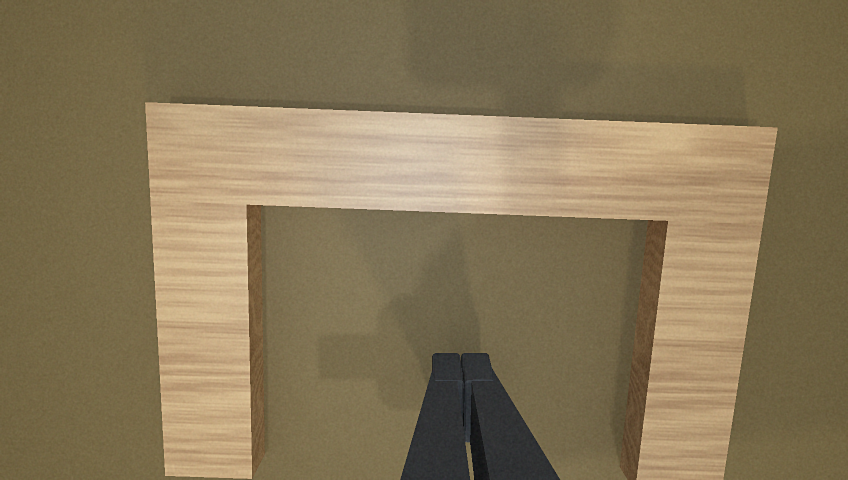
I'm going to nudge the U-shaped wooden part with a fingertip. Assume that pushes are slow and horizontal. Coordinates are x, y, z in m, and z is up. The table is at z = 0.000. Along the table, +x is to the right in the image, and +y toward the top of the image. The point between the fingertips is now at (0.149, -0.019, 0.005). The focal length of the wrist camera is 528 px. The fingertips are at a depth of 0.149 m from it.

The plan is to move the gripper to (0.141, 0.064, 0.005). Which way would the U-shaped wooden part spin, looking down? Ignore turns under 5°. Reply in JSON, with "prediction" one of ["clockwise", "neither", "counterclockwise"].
{"prediction": "neither"}

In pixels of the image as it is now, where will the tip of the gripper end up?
(433, 77)

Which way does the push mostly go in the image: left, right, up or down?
up

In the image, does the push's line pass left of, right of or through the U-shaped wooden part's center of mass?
Through it

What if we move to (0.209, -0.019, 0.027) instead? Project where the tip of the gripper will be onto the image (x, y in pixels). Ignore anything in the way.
(712, 422)

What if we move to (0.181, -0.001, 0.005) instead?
(575, 321)
